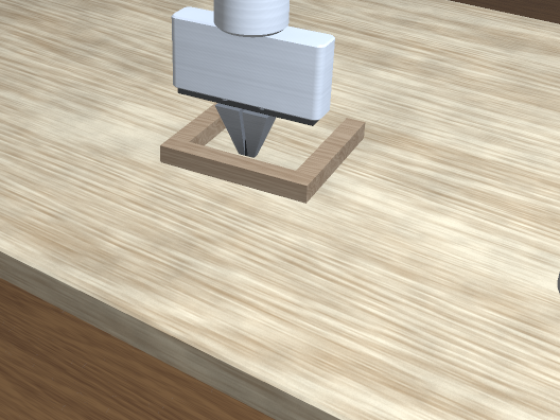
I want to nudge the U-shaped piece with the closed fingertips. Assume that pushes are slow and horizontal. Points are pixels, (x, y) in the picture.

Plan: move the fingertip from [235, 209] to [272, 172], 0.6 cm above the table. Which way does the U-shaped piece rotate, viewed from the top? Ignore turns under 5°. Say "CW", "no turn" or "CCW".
CCW
